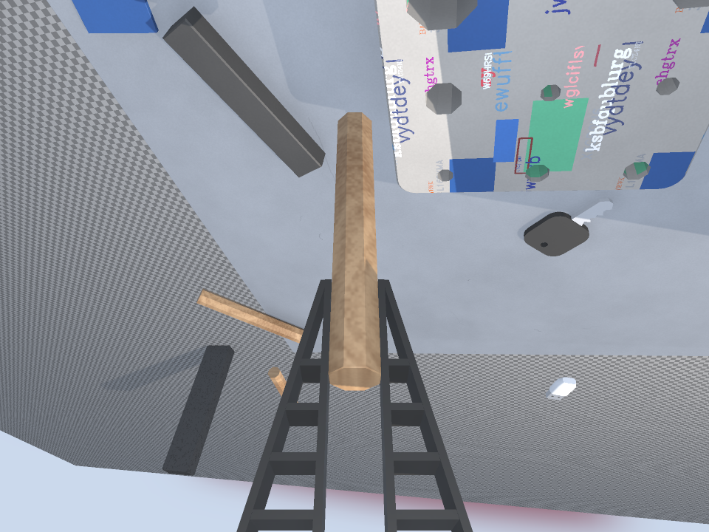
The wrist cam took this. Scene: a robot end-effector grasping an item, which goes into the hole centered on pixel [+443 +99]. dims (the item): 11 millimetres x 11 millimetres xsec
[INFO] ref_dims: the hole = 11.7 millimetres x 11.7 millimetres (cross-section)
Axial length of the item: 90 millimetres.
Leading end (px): (354, 126)
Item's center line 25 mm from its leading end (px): (354, 176)
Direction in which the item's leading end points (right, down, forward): [0.00, -0.77, 0.64]
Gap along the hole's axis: 12 mm
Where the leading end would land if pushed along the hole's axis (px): (359, 104)
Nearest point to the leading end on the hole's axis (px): (442, 121)
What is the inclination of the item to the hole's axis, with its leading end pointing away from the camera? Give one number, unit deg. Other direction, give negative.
2
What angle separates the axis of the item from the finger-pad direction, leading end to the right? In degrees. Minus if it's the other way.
0
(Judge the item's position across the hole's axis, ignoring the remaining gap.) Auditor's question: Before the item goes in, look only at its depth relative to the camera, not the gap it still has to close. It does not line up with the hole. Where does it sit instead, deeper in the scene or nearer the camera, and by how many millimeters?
Deeper in the scene, 6 mm
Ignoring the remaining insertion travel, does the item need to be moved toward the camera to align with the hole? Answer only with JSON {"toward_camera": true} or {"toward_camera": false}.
{"toward_camera": true}
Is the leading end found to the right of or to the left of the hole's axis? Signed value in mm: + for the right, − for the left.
-28
